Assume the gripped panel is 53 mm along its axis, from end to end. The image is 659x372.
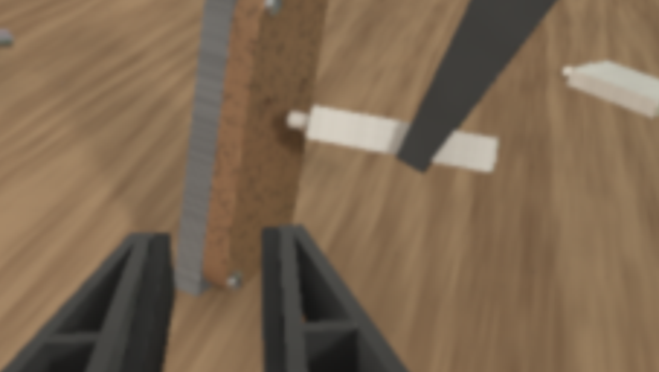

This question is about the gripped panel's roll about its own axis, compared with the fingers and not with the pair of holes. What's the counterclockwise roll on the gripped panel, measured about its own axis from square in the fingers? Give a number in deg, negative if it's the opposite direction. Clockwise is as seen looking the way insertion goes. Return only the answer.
0.0
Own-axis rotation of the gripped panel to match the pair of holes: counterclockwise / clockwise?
counterclockwise
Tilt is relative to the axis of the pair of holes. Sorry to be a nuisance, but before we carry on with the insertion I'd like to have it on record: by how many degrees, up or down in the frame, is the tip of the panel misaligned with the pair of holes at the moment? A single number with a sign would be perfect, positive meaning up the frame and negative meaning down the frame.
-6.6°
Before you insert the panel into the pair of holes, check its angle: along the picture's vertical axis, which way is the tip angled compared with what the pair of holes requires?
Down
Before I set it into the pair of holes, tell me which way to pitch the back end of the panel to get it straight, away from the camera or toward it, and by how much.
Toward the camera by 13.6°
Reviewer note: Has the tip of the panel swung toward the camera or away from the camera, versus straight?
The tip has swung 13.6° toward the camera.
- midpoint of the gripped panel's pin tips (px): (293, 120)
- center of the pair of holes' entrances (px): (285, 96)
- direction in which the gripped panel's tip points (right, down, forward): [-0.96, -0.19, 0.20]
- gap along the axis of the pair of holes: 4 mm
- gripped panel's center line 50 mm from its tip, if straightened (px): (470, 175)
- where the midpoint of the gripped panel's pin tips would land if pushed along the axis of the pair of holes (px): (280, 116)
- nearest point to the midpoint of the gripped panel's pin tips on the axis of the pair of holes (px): (298, 100)
